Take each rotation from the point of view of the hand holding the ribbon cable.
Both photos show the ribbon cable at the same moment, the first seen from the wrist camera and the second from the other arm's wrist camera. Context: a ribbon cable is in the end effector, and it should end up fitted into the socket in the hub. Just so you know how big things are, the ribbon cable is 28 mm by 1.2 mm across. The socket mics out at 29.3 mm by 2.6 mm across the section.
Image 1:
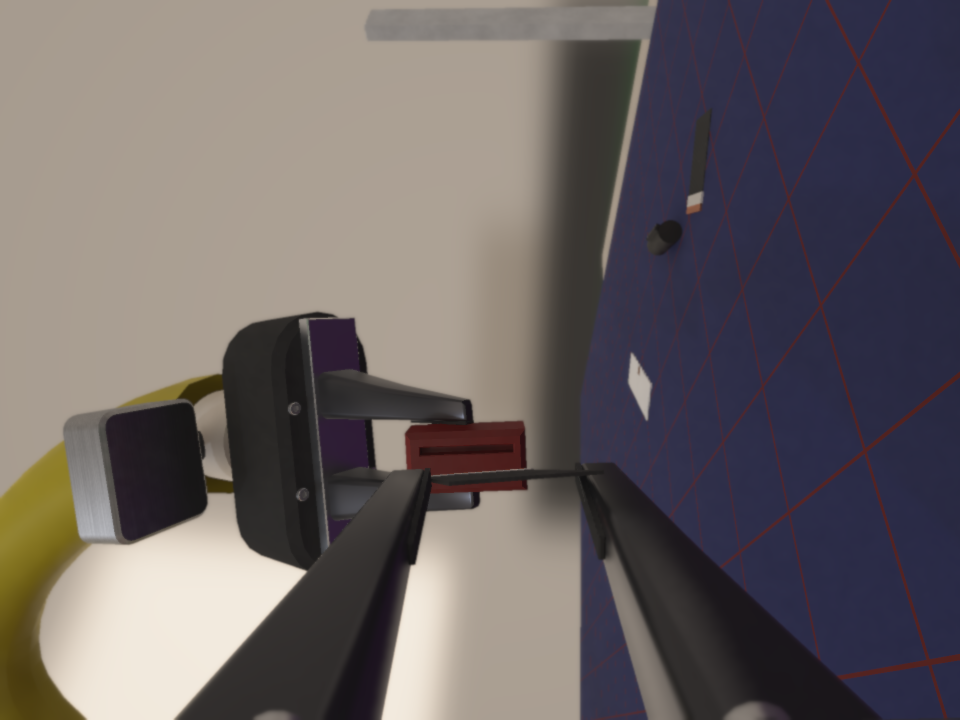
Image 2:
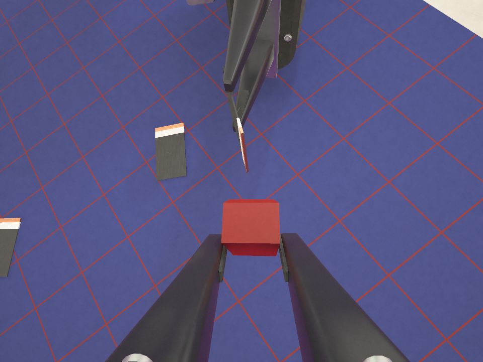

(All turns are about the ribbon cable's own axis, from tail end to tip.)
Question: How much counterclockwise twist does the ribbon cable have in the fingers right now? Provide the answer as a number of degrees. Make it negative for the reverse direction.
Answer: +2
